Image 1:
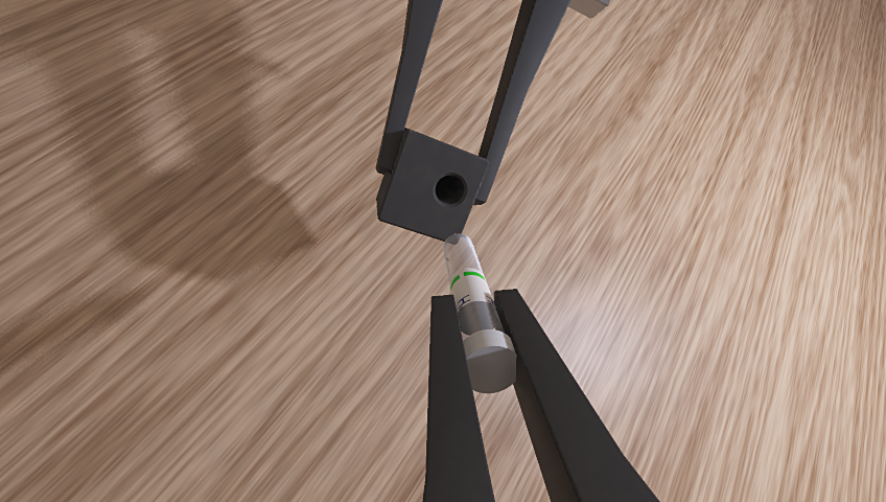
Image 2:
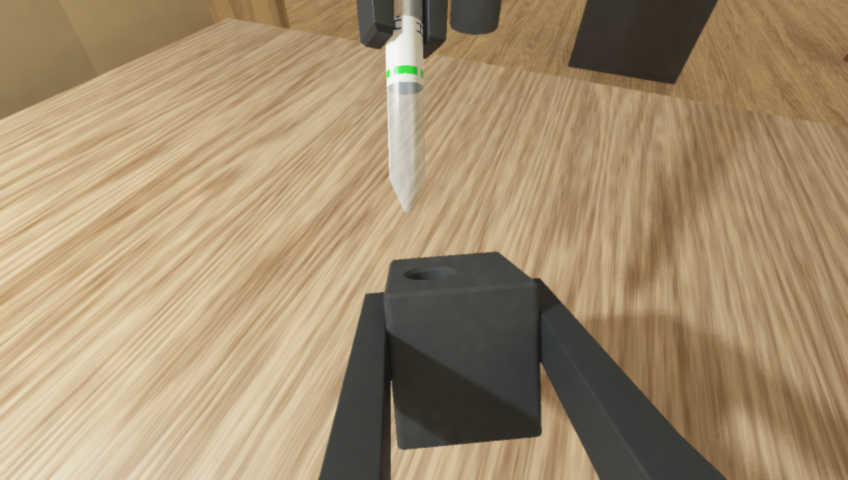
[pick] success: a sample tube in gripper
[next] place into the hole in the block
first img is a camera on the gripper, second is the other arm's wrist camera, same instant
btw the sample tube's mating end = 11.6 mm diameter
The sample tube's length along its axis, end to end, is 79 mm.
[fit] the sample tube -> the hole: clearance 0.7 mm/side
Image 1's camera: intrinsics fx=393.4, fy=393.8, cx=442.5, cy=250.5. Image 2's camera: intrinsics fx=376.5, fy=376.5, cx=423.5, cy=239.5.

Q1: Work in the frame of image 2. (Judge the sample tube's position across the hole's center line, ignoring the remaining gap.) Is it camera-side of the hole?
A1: No.
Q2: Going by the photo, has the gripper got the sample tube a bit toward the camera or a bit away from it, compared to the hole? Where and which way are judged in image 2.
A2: A bit away from the camera, 15 mm.
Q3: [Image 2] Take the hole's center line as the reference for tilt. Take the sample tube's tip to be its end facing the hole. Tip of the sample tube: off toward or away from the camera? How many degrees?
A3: Toward, 7°
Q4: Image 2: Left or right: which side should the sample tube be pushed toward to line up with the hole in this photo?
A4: right
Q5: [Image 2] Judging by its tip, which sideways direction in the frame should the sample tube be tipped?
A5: Right
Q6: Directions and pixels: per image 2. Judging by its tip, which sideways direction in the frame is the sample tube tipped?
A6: Left
